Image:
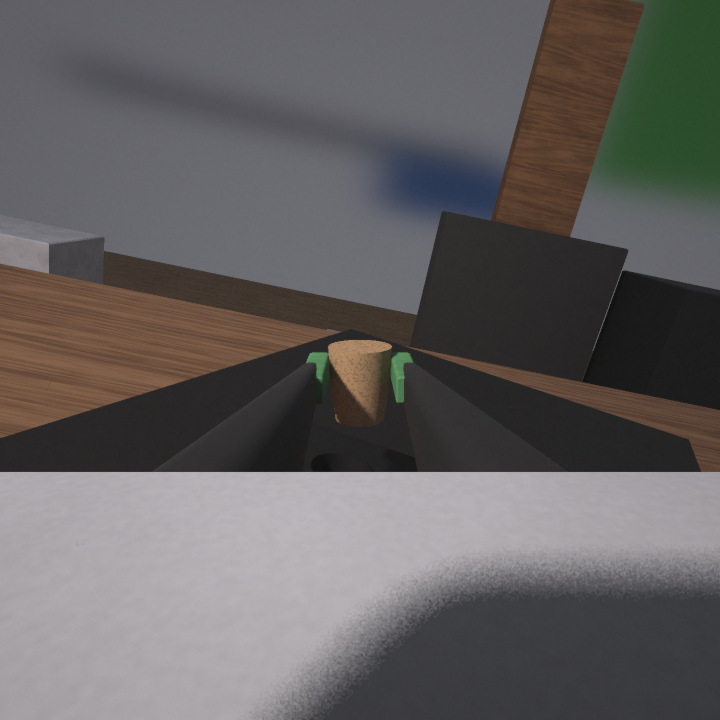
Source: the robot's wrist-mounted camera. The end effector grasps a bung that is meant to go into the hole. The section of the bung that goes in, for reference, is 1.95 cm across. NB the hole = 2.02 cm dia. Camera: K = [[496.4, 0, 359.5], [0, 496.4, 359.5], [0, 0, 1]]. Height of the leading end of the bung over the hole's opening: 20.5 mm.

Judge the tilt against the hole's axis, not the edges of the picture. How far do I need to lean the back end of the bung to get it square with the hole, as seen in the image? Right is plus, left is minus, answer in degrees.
11°
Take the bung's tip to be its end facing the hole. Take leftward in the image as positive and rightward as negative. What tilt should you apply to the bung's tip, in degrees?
11°
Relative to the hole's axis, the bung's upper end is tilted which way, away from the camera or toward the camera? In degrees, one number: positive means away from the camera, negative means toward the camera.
4
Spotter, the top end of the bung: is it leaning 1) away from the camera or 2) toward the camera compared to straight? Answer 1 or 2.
1
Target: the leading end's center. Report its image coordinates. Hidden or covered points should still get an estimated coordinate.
[359, 417]
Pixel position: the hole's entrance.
[339, 468]
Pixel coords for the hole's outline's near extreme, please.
[335, 483]
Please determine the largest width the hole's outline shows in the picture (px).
58
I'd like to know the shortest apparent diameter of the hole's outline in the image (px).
30
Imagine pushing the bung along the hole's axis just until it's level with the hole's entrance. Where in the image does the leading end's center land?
[348, 470]
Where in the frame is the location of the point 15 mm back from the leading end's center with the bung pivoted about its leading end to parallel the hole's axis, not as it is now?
[368, 377]
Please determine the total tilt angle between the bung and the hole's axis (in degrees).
12
